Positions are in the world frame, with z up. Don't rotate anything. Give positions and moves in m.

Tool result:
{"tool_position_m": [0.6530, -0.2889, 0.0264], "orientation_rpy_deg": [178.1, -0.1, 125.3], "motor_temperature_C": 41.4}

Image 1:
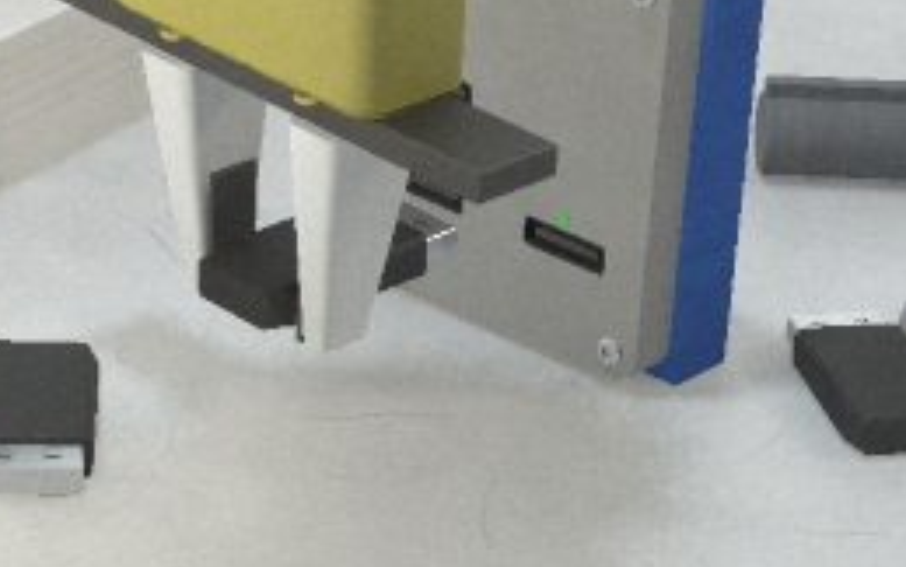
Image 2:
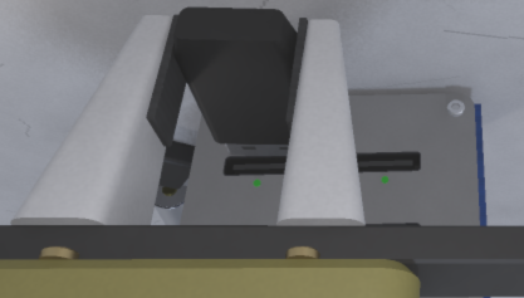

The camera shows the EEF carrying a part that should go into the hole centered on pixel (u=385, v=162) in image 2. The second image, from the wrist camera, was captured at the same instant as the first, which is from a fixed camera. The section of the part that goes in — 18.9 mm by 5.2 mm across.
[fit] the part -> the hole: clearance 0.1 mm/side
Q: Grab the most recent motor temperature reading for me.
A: 41.4 C
